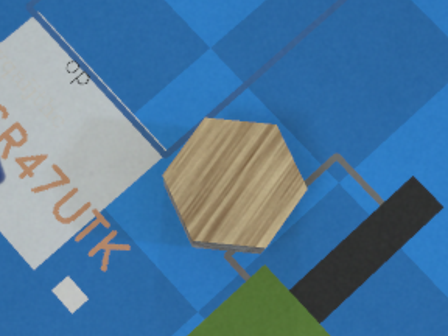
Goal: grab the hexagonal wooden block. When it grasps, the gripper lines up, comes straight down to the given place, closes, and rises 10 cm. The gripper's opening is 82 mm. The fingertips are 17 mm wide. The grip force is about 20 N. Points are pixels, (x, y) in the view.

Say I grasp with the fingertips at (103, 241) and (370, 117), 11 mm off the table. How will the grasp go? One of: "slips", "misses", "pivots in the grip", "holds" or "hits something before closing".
holds
